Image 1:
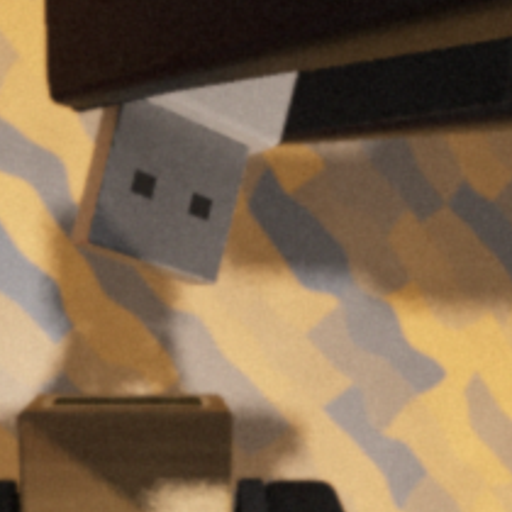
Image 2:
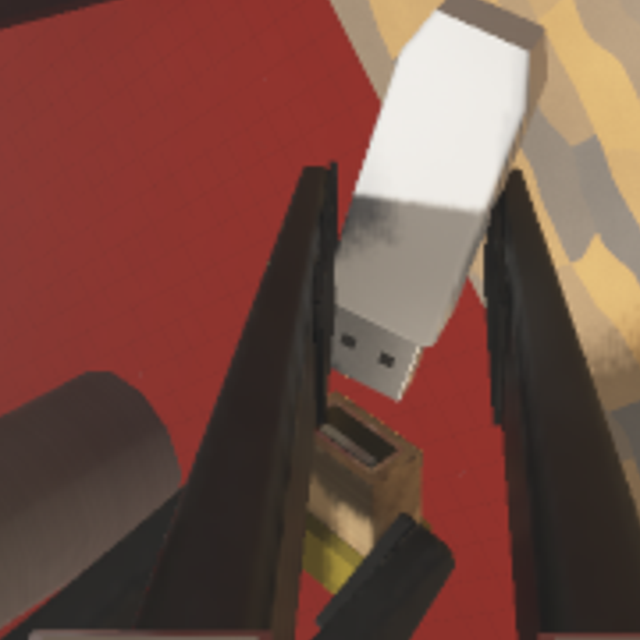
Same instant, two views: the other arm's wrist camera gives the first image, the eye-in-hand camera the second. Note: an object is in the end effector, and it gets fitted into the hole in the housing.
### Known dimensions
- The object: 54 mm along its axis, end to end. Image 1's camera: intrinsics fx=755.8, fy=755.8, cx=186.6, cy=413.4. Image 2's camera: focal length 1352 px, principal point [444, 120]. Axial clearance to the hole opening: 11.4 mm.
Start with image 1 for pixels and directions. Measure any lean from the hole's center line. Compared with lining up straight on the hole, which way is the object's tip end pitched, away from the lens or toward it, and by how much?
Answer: Toward the lens, 7°
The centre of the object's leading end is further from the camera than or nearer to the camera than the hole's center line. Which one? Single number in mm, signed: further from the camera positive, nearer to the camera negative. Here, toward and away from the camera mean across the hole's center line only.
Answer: 0.6
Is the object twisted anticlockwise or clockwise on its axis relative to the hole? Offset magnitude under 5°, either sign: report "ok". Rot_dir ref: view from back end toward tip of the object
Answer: anticlockwise
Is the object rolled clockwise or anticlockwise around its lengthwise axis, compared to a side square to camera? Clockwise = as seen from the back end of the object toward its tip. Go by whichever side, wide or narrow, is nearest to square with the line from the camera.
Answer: anticlockwise
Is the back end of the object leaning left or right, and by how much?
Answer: Right, 14°
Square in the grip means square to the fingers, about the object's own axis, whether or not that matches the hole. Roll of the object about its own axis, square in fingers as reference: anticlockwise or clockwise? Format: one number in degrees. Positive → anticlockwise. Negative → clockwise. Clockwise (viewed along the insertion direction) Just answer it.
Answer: -21
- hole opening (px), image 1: [127, 401]
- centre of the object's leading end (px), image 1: [144, 265]
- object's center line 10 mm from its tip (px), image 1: [173, 148]
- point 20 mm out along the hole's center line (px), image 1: [125, 156]
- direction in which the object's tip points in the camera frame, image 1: [-0.24, 0.97, 0.03]
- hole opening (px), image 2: [352, 435]
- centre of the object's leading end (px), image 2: [362, 371]
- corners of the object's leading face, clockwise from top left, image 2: [327, 340], [411, 381], [398, 403], [313, 361]
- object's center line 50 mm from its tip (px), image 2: [481, 48]
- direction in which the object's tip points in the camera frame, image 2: [-0.29, 0.79, 0.54]
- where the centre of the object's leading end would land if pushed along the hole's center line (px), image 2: [363, 438]
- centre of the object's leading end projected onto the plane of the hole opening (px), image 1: [144, 400]
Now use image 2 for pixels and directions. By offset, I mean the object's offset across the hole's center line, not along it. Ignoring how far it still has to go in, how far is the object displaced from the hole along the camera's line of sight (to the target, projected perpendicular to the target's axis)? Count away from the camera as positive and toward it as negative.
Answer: -0.7 mm
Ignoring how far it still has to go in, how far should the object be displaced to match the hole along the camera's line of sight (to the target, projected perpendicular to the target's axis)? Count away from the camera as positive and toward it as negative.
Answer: +0.7 mm
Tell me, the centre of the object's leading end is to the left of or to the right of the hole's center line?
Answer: right
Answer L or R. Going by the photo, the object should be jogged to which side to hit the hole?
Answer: L
